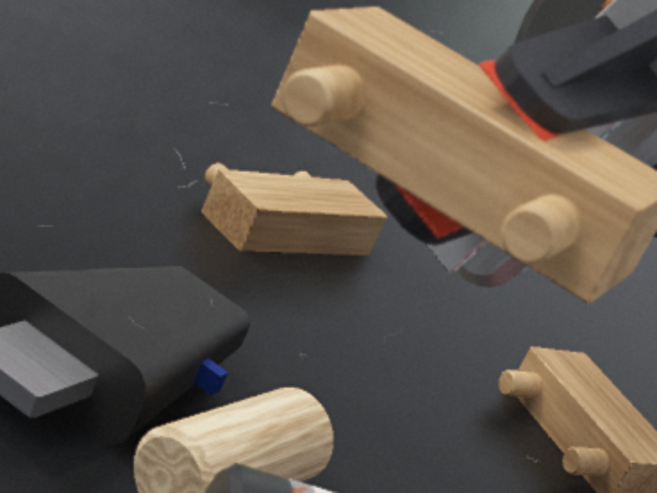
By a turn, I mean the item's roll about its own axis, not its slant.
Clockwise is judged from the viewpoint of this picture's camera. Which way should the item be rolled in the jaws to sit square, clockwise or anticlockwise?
Clockwise
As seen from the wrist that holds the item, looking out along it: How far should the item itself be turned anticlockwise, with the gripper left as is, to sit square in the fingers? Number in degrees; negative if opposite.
20
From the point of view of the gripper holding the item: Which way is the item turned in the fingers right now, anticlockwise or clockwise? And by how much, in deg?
Clockwise, 20°
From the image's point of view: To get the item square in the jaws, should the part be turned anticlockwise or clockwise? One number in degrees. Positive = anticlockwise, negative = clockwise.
-20
